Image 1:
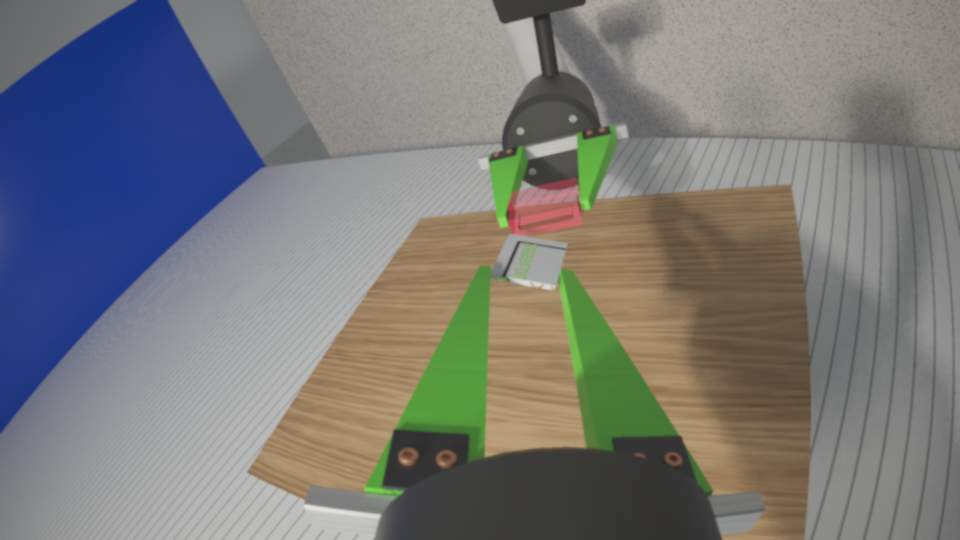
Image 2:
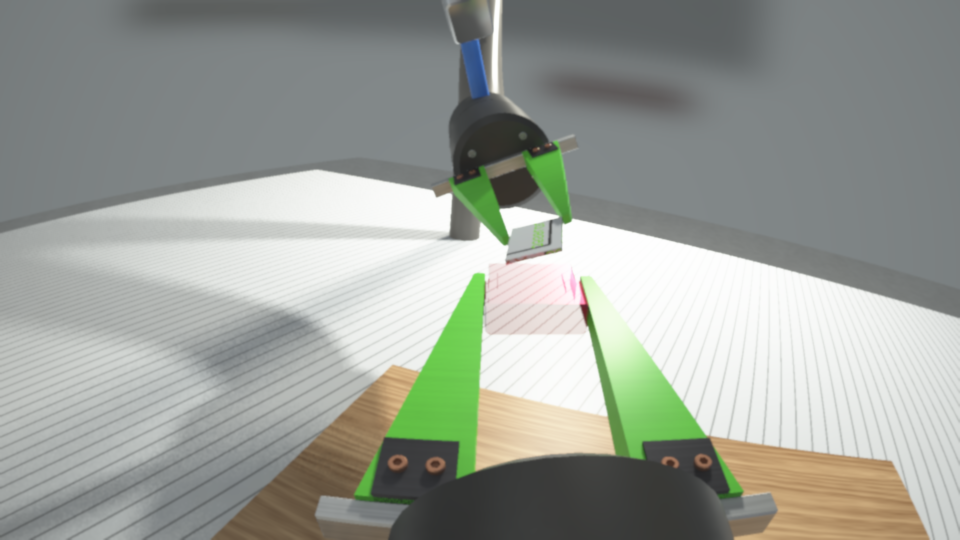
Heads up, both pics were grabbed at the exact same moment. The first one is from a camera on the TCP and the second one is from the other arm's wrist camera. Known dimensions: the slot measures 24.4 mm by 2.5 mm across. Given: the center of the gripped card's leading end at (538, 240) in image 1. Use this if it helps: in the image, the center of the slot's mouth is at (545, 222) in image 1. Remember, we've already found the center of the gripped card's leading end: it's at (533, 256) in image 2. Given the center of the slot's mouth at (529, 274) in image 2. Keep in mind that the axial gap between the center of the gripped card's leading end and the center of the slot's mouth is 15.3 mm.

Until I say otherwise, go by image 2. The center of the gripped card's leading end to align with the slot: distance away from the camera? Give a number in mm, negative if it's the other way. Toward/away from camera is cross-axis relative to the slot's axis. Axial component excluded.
-1
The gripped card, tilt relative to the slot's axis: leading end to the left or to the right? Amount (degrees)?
Left, 8°
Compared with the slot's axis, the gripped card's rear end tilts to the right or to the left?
Right
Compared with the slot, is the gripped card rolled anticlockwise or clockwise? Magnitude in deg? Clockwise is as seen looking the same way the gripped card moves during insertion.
Clockwise, 20°
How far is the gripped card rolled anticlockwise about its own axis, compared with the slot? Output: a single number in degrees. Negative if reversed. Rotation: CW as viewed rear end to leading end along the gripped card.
-20
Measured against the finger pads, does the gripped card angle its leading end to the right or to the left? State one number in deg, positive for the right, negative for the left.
-14
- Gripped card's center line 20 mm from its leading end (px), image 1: (528, 265)
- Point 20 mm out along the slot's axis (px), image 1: (544, 243)
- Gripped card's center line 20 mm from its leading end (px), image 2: (535, 235)
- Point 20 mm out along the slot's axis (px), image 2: (525, 250)
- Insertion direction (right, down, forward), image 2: [0.01, 0.48, -0.88]
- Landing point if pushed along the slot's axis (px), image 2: (536, 274)
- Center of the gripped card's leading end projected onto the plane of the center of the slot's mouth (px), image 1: (539, 224)
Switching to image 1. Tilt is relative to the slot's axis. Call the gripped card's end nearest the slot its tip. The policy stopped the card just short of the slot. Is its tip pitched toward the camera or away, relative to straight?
Its tip is pitched toward the camera.
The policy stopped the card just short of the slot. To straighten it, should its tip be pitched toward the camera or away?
Its tip should be pitched away from the camera.
